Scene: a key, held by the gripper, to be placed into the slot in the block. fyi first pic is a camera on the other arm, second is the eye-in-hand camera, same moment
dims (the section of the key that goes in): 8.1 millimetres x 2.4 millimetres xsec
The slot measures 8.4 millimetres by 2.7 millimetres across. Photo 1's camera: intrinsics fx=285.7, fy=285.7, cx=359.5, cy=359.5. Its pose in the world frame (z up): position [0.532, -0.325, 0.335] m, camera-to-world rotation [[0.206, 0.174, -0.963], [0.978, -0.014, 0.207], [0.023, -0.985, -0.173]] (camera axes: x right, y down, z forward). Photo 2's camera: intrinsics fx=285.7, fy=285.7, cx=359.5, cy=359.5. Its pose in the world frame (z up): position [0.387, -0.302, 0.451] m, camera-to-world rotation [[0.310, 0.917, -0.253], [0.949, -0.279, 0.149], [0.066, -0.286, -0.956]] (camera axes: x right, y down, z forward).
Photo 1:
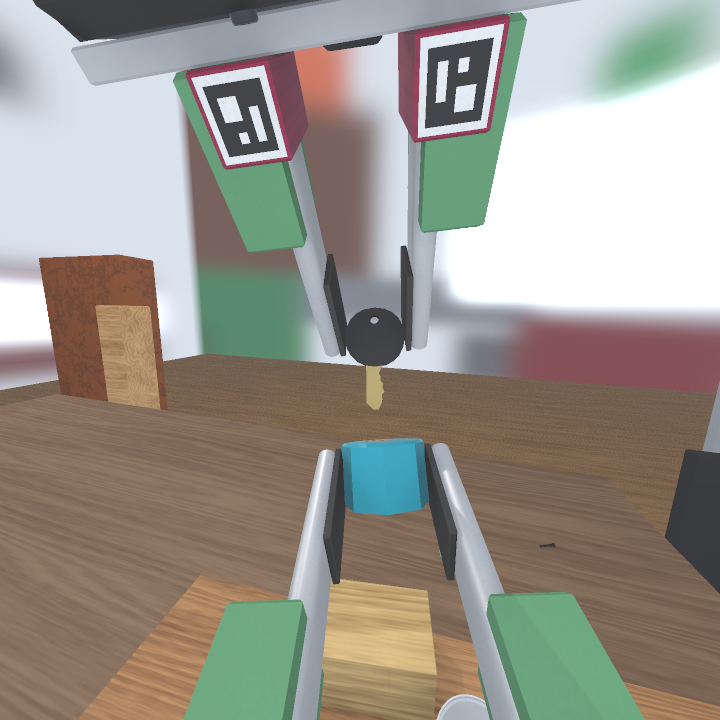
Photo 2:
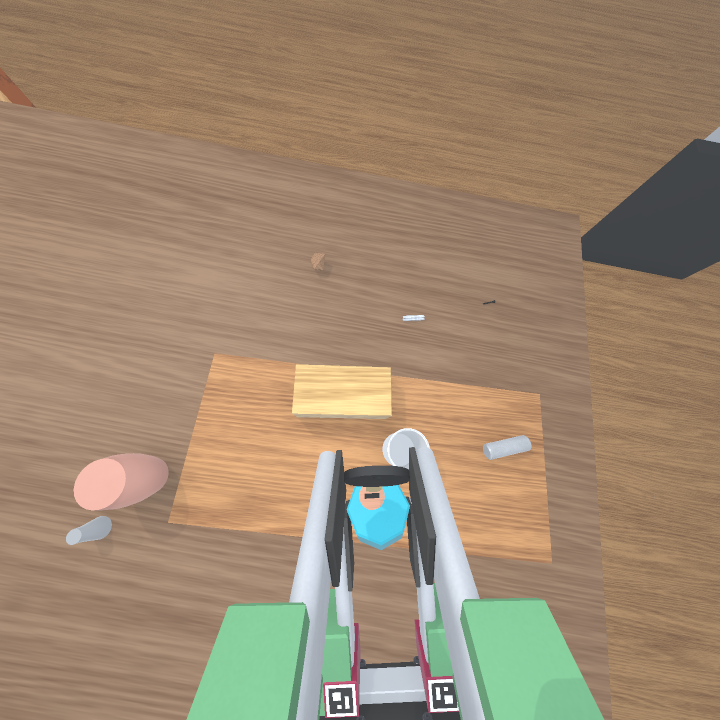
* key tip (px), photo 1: (375, 409)
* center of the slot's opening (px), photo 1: (375, 440)
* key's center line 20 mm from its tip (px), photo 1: (375, 365)
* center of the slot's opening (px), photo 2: (371, 495)
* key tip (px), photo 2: (373, 489)
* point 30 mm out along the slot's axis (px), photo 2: (370, 479)
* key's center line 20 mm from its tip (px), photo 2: (375, 482)
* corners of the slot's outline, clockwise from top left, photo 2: (364, 493), (379, 492), (379, 497), (364, 498)
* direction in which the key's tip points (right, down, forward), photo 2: [0.00, 0.54, 0.84]
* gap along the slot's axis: 13.6 mm
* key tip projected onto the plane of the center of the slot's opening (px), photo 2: (374, 496)
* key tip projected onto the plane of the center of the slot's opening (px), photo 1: (378, 440)
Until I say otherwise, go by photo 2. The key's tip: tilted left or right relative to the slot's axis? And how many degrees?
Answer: 4 degrees left
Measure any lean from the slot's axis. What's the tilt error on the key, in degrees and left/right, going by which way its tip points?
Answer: 4° left
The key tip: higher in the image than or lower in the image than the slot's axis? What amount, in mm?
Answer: 0.2 mm lower
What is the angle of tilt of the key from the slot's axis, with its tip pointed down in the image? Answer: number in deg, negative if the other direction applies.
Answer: -6
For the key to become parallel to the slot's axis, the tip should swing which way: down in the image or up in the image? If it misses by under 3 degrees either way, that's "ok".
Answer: down
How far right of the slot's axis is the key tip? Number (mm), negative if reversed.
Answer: 1.3
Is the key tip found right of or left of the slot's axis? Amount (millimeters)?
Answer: 1.3 mm right
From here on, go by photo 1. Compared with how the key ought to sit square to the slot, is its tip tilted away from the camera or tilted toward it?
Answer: Away from the camera
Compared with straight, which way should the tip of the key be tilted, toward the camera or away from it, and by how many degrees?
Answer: Toward the camera, 7°
